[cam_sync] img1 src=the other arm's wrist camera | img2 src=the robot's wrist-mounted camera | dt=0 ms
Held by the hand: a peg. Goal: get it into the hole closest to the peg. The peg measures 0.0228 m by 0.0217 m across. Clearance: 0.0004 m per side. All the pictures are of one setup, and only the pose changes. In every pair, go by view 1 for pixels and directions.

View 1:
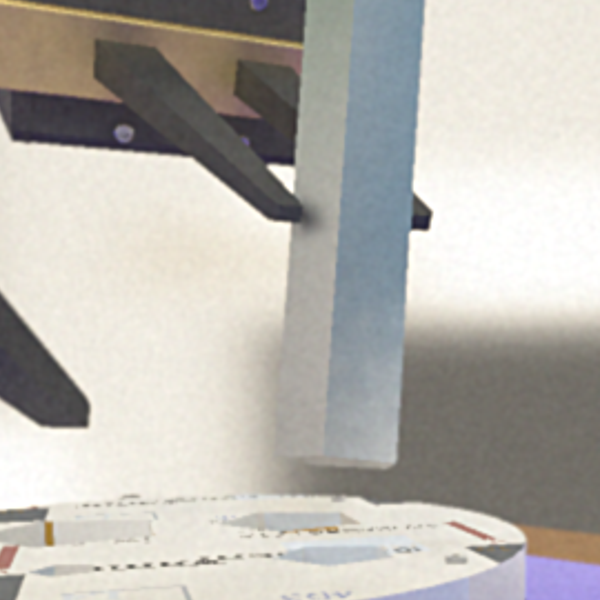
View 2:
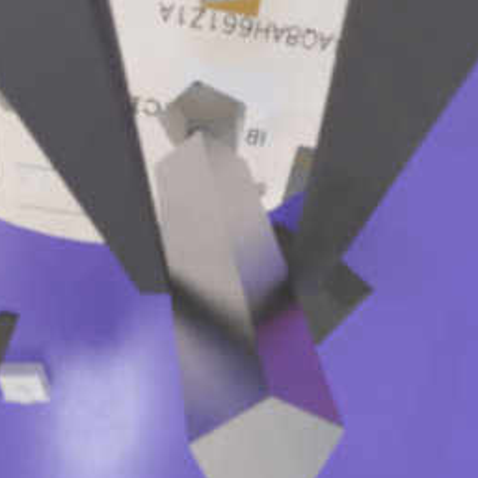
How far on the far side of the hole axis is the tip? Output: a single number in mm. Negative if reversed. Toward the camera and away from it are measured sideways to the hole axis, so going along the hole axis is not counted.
-3.7
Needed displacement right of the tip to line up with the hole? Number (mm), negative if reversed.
-1.0
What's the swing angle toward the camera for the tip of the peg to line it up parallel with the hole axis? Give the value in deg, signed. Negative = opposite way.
-10
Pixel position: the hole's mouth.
(335, 553)

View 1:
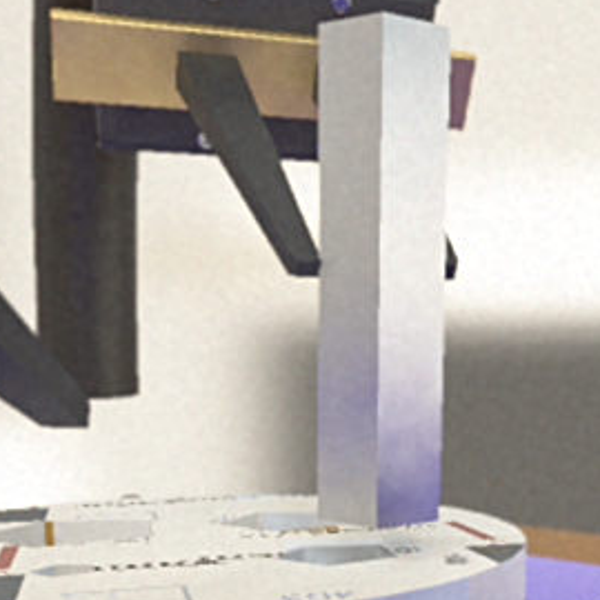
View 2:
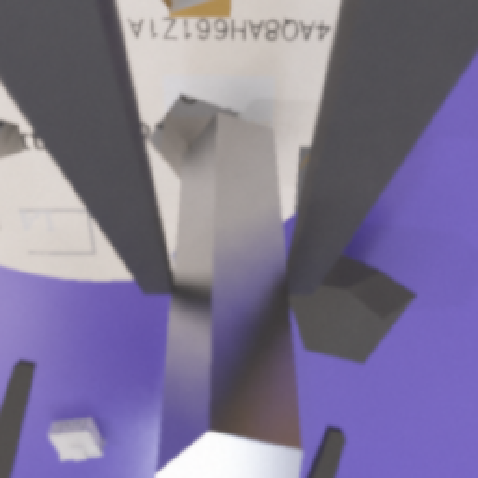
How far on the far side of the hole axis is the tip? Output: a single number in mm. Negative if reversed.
+1.8
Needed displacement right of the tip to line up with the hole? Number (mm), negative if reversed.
-8.5
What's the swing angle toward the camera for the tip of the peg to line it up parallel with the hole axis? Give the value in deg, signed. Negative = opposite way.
+4
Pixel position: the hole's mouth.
(335, 553)

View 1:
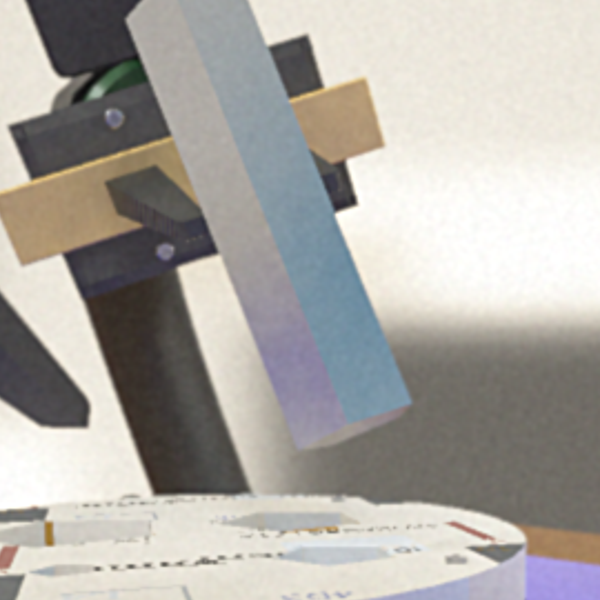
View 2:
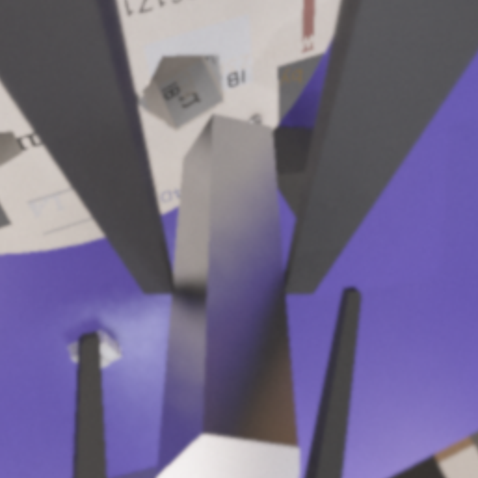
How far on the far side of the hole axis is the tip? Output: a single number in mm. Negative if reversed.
-0.9
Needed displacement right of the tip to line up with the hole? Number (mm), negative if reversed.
-4.6
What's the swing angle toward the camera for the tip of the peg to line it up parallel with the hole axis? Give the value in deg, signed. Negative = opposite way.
-10
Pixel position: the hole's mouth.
(335, 553)
